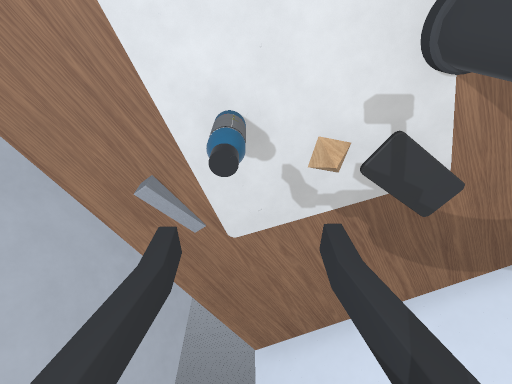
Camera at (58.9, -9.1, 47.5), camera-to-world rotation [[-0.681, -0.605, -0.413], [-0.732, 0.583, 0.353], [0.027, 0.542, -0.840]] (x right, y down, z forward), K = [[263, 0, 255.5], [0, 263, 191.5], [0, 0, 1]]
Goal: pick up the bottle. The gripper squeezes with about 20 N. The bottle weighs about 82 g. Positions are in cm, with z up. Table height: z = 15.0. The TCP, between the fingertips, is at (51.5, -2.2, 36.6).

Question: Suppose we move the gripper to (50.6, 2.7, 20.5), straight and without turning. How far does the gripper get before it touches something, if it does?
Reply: All the way
